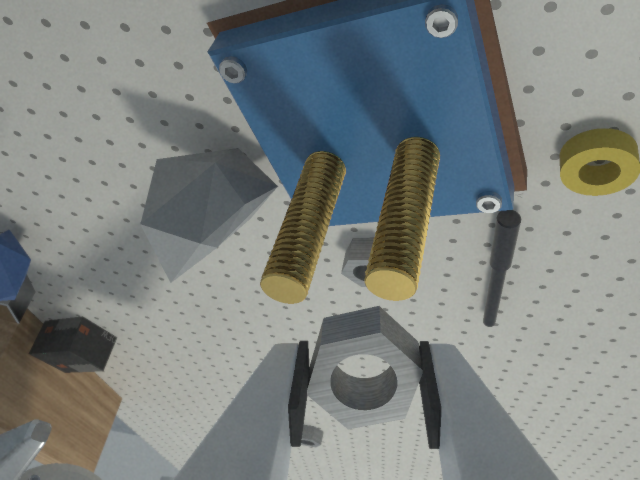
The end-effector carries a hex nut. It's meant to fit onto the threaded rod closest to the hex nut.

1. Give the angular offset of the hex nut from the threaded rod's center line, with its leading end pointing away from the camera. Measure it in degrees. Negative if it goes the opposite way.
29
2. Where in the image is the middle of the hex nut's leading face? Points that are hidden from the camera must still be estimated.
(363,352)
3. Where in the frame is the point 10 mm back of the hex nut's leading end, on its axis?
(363,382)
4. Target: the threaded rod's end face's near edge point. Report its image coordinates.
(393,270)
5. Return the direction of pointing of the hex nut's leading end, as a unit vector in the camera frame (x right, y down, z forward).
[0.06, -0.38, 0.92]
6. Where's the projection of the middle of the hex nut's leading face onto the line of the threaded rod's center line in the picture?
(375,356)
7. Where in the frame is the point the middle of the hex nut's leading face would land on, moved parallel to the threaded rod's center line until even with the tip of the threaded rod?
(379,281)
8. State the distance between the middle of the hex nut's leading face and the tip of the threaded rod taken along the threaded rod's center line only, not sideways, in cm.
1.8
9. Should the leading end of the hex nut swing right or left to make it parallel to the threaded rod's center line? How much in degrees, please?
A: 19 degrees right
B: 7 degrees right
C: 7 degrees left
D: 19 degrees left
B
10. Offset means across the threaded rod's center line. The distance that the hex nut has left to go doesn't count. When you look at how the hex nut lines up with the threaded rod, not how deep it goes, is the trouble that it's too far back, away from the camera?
No
